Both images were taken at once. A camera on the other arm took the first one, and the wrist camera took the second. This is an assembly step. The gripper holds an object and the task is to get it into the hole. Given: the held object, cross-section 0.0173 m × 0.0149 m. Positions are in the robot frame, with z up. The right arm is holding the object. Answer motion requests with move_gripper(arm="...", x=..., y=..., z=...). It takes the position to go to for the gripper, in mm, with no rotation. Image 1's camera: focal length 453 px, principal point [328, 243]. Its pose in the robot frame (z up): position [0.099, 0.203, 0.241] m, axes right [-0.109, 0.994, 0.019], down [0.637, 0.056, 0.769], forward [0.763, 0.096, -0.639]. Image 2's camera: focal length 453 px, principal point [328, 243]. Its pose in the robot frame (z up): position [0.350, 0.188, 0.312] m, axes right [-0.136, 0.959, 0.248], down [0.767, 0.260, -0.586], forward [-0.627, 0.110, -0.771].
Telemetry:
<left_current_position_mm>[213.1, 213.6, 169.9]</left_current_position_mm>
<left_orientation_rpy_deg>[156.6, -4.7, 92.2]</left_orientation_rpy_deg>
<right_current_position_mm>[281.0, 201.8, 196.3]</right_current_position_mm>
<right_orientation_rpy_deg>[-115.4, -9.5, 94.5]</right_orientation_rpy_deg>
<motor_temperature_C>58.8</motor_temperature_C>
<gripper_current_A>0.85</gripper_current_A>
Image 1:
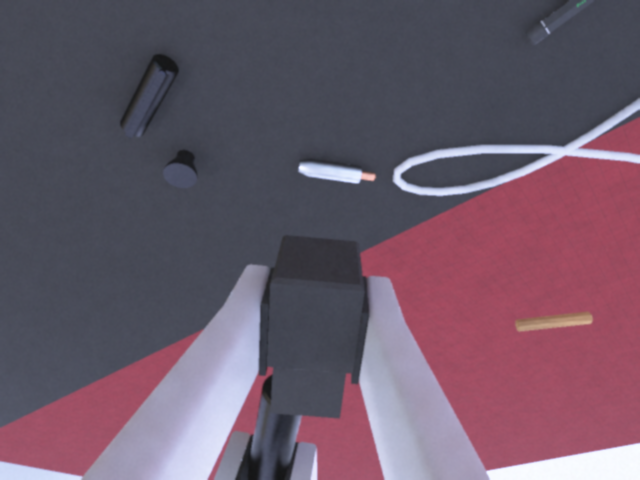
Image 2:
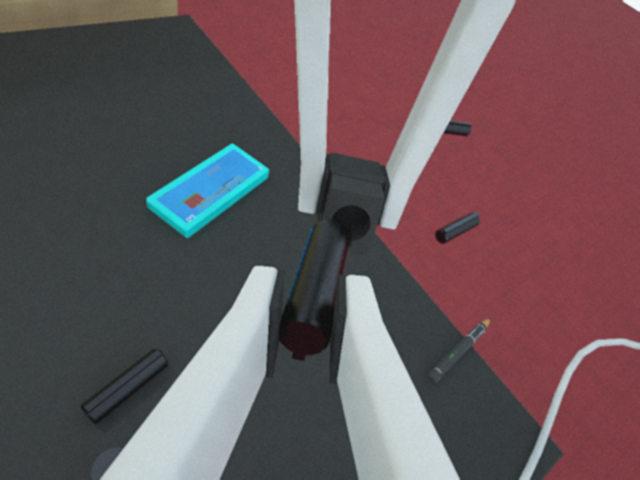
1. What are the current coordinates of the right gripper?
[281.0, 201.8, 196.3]
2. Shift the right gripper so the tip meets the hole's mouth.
move_gripper(arm="right", x=274.1, y=208.6, z=198.0)
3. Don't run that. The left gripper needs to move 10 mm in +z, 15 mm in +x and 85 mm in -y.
move_gripper(arm="left", x=228.1, y=128.6, z=179.9)
